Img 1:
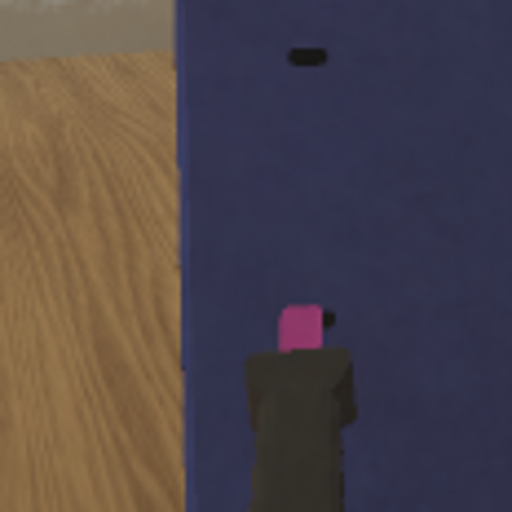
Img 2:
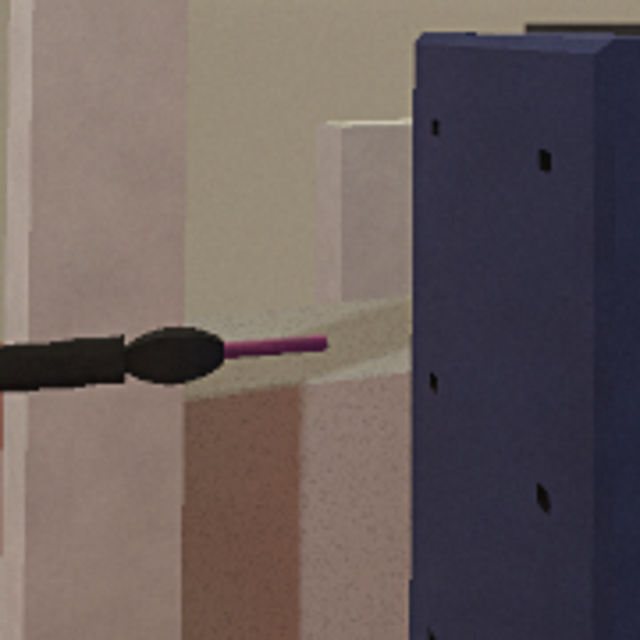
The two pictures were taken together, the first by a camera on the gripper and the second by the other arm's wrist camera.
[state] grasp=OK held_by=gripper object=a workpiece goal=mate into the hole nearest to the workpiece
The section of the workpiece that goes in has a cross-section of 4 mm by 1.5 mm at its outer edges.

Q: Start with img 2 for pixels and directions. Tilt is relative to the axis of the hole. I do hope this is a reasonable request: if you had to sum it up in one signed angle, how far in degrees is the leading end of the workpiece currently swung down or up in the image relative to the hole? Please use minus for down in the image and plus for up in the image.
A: +1.6°

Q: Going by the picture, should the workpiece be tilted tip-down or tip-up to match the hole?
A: tip-down

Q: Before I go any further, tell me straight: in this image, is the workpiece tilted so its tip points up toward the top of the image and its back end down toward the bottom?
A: Yes

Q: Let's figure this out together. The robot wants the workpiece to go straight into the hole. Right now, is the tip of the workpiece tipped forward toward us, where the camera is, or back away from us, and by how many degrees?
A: Forward toward us, 1.6 degrees.

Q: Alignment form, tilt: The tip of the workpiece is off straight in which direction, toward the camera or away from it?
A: The tip is off straight by 1.6° toward the camera.

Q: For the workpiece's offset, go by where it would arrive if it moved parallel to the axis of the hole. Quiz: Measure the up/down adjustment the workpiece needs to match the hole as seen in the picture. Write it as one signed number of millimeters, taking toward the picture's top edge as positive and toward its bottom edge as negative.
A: -4.9 mm
